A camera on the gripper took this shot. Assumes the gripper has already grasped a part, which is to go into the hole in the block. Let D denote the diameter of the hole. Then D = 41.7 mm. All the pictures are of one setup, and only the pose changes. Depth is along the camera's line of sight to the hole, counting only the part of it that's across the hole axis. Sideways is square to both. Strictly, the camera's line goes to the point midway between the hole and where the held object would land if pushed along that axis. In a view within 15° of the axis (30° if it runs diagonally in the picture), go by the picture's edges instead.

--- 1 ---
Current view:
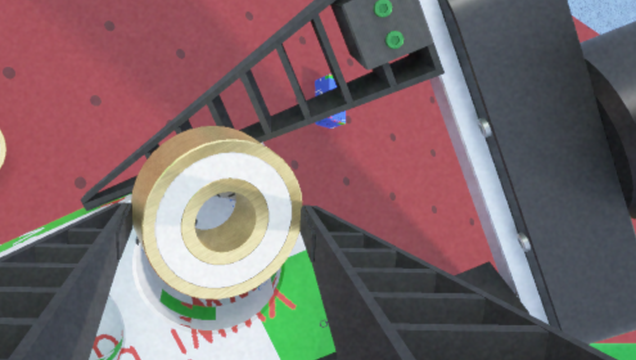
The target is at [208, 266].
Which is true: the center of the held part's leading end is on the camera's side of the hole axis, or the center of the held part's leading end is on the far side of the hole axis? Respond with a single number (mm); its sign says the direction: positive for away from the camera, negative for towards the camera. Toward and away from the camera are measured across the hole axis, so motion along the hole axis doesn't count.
-22.3

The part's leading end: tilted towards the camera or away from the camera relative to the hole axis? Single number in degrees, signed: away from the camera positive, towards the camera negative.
0

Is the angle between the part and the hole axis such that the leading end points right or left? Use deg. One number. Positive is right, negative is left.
-18
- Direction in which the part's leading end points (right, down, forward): [-0.31, -0.26, 0.92]

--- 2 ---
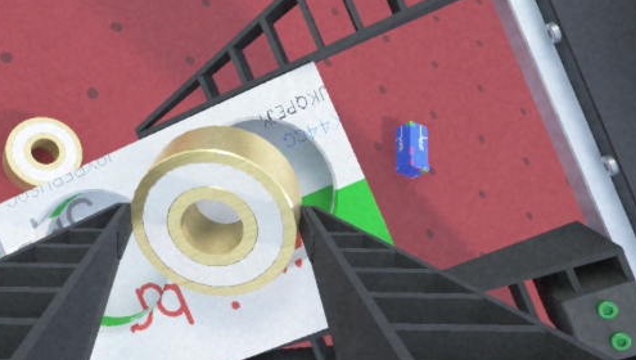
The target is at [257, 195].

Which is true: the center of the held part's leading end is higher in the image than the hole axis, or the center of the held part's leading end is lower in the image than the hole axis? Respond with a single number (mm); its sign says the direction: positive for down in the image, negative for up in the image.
-0.3

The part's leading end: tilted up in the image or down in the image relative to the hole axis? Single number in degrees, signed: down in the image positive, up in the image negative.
-21

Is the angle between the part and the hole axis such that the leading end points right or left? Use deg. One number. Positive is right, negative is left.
+2
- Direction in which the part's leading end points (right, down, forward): [0.18, -0.41, 0.89]

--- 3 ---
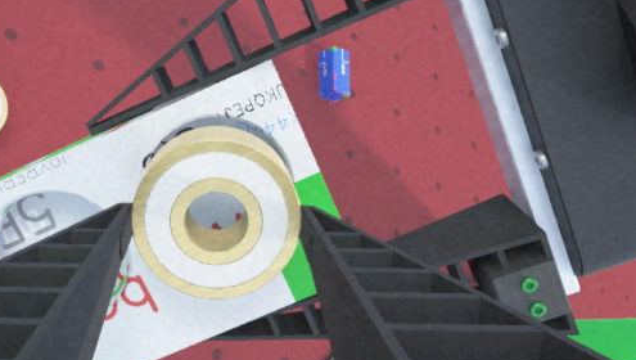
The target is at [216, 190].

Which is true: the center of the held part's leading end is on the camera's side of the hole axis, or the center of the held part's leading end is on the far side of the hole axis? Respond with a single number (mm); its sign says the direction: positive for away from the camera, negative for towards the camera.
0.0

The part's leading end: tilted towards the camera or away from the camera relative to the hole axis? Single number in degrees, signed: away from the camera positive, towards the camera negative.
0

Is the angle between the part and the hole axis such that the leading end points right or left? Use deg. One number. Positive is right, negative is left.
0
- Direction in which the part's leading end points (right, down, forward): [0.00, -0.25, 0.97]

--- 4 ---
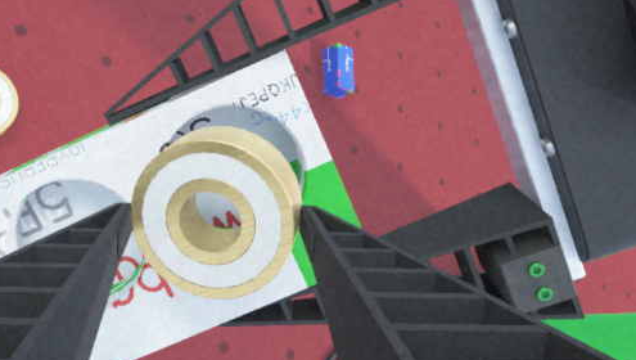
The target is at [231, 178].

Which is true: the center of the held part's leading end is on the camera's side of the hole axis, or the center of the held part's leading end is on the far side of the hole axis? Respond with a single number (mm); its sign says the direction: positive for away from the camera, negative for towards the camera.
+1.8

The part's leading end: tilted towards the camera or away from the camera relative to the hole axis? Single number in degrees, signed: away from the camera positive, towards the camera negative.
-1

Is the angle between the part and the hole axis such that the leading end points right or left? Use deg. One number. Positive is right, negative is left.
+14
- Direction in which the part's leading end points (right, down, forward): [0.24, -0.26, 0.94]

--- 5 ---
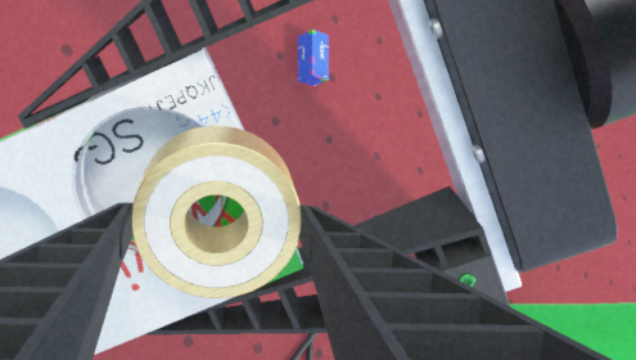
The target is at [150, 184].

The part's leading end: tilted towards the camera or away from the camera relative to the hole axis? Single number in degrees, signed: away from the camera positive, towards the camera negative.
-2

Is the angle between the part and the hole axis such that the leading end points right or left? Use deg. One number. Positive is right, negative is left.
0
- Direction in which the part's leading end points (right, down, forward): [0.00, -0.31, 0.95]

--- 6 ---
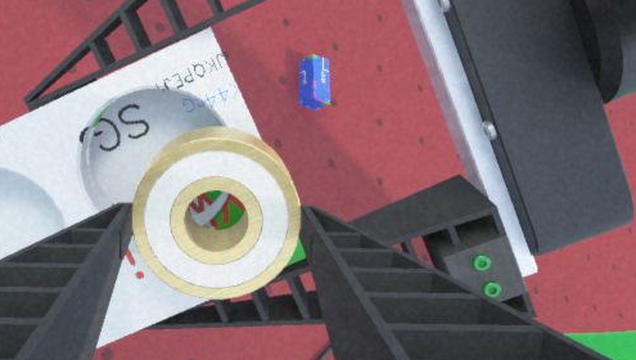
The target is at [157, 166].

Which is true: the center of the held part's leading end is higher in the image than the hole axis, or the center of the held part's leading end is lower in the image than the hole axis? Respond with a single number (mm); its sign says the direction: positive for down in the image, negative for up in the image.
+8.7

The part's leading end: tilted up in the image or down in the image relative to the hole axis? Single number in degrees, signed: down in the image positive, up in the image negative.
-1

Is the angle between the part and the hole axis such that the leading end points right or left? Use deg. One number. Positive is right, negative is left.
0
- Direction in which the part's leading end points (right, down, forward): [0.01, -0.22, 0.97]

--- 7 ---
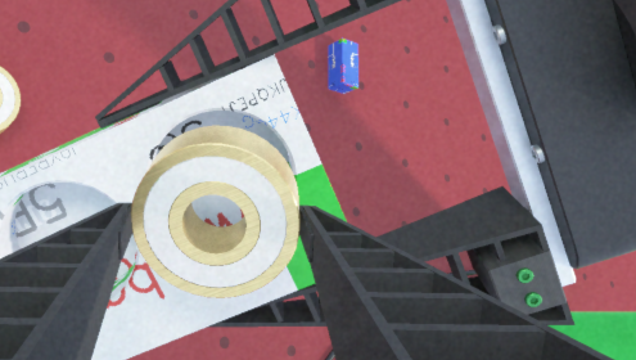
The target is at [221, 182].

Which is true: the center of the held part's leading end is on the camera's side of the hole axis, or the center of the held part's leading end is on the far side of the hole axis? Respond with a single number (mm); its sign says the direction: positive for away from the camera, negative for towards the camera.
0.0

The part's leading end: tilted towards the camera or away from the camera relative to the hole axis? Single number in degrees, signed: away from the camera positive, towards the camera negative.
-4

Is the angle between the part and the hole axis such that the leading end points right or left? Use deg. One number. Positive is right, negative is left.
+4
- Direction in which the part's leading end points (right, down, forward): [0.10, -0.32, 0.94]

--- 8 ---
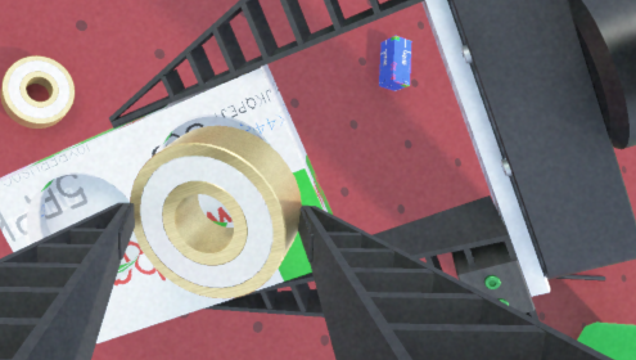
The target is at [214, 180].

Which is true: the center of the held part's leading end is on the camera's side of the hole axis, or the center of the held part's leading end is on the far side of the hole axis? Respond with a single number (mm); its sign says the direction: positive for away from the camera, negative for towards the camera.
-9.4

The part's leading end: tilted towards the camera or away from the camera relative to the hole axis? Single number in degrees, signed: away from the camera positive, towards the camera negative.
-8

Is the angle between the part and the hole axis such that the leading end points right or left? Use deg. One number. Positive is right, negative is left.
+10
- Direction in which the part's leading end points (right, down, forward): [0.36, -0.31, 0.88]
